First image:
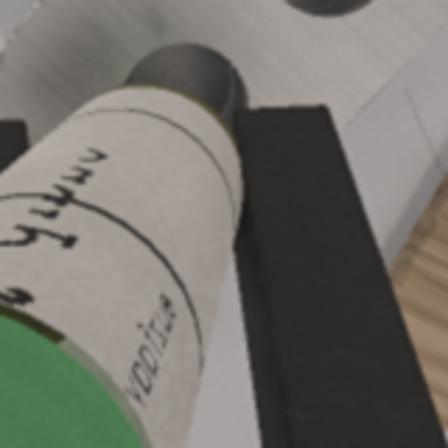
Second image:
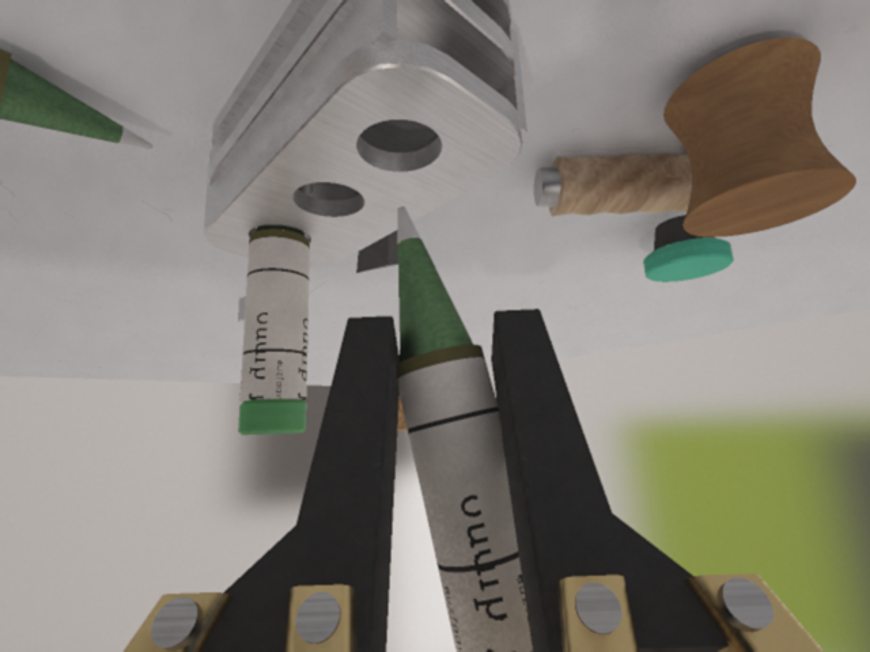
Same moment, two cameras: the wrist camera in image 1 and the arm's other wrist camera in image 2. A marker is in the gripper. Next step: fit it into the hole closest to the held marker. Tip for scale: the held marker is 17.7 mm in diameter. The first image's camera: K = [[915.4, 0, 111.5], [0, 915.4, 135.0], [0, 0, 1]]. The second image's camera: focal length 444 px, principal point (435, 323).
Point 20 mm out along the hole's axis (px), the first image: (195, 136)
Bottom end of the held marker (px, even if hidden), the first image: (191, 107)
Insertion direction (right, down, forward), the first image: [0.01, -0.20, 0.98]
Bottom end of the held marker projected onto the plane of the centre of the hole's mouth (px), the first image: (184, 90)
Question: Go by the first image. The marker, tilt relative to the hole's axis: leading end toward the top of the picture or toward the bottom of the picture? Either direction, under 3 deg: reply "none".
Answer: none
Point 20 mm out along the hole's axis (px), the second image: (401, 234)
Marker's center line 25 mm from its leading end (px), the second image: (428, 318)
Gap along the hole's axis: 13.0 mm
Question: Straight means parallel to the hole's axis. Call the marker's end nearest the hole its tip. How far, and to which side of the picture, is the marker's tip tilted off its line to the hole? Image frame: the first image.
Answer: 11° to the right
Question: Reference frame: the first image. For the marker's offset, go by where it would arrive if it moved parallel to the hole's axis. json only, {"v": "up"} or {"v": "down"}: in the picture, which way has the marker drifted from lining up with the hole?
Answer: {"v": "up"}
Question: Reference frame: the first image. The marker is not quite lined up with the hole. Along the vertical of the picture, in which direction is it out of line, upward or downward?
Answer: Upward
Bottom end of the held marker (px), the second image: (401, 208)
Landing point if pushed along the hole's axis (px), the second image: (400, 154)
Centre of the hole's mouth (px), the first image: (184, 107)
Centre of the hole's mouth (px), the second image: (399, 148)
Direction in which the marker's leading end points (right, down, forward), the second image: [-0.23, -0.94, 0.24]
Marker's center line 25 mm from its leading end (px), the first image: (161, 155)
